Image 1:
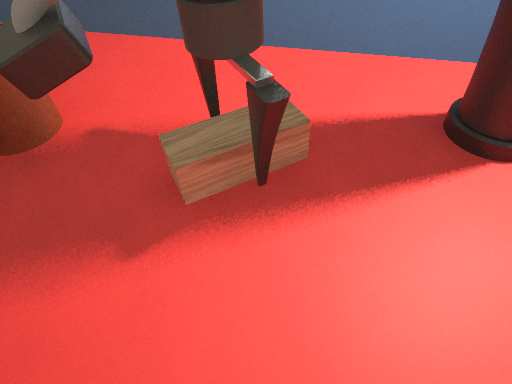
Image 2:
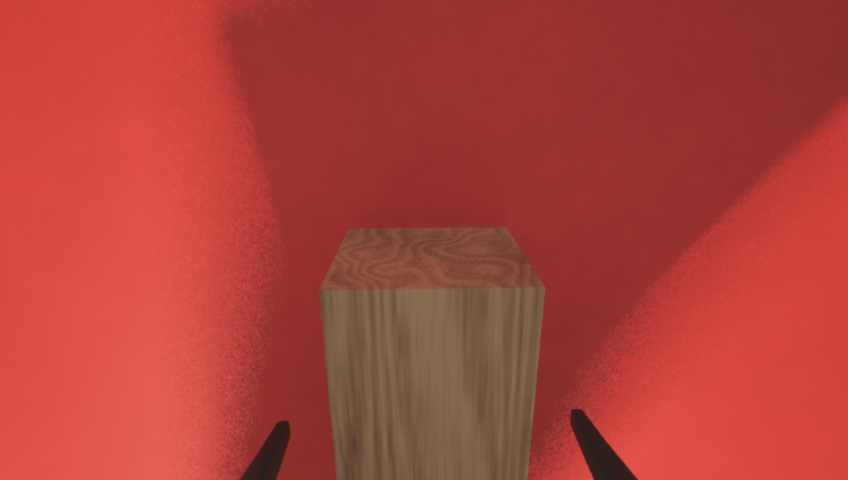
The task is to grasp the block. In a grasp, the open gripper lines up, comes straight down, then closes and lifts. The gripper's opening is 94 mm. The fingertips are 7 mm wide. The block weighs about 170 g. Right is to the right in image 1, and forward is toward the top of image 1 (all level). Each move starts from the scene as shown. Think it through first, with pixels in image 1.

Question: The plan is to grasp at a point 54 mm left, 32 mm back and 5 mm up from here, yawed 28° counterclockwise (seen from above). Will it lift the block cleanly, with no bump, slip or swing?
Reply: Open fingertips: (138, 156) and (216, 195)
Their height above the table: 20 mm
Way in: clear.
The fingers overlap it by 25 mm from their tips.
They meet a corner or a slope.
That's too steep for friction to hold.
Answer: No.

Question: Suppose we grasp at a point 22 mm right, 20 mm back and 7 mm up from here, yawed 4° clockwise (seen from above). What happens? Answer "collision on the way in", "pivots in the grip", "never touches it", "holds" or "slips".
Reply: Open fingertips: (240, 132) and (285, 195)
Their height above the table: 22 mm
Way in: a finger hits the block at (239, 110).
Answer: collision on the way in

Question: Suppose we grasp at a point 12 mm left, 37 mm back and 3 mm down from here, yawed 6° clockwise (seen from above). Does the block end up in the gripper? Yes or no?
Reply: Open fingertips: (207, 153) and (241, 222)
Their height above the table: 11 mm
Way in: a finger hits the block at (203, 122).
Answer: No
